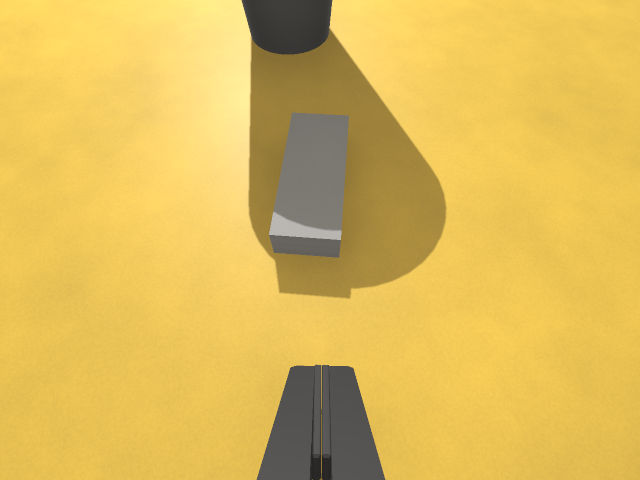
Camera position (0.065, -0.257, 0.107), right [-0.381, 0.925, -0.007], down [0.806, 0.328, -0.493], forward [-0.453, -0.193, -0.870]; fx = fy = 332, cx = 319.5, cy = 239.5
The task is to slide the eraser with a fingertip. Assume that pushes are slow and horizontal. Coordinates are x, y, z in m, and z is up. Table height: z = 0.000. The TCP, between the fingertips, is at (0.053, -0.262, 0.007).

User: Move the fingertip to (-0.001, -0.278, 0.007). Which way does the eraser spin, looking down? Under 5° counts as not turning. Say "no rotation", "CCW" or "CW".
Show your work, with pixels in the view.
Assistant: The push goes from (321, 374) to (337, 210).
In the view, it goes mostly up.
The center of mass is at (313, 179).
The push's line passes right of the center of mass.
Pushing up, right of the center of mass, turns it counterclockwise.
Answer: CCW

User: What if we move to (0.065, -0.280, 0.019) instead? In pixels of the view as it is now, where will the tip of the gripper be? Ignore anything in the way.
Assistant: (234, 384)
